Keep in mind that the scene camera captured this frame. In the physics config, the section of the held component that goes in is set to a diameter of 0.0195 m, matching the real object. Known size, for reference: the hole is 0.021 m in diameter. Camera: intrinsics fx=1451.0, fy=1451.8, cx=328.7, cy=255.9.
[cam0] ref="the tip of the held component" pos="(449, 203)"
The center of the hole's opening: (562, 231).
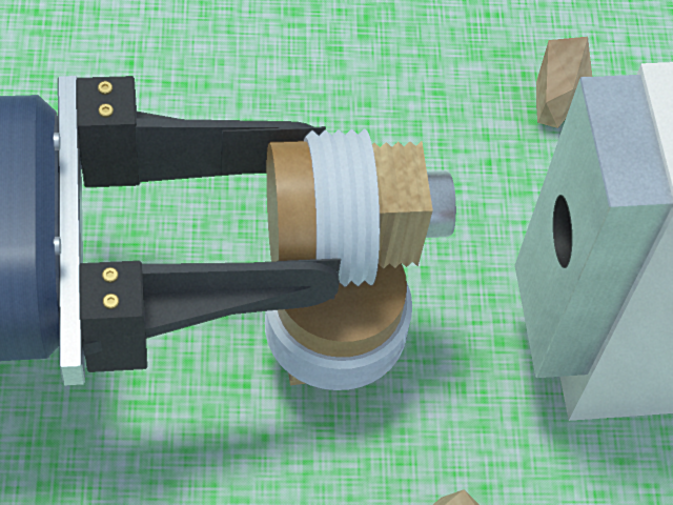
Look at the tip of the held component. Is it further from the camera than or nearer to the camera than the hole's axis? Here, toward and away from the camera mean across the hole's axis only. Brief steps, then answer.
Leading end at (449, 203), hole at (562, 231)
Gap along the axis ≈ 28.2 mm
Pushed straight in, it lands at (543, 198)
Its miss has a component of 17.1 px further from the camera
Scale that way ≈ 0.89 px/mm
Offset = 17.1 / 0.89 = 19.2 mm
So: further
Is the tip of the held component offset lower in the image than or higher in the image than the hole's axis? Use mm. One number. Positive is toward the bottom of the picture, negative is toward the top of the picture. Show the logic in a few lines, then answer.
Leading end at (449, 203), hole at (562, 231)
Gap along the axis ≈ 28.2 mm
Pushed straight in, it lands at (543, 198)
Its miss has a component of 33.8 px toward the top of the picture
Scale that way ≈ 3.46 px/mm
Offset = 33.8 / 3.46 = 9.8 mm
So: -9.8
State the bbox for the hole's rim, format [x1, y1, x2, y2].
[552, 194, 572, 268]
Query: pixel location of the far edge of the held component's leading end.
(443, 204)
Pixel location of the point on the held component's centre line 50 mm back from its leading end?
(279, 211)
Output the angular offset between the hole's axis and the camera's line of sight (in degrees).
75 degrees
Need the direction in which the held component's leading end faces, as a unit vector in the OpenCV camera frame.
[0.99, -0.05, 0.11]
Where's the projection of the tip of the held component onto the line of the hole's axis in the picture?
(464, 236)
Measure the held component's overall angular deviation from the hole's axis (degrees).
1 degree
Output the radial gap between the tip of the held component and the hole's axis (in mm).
21.5 mm
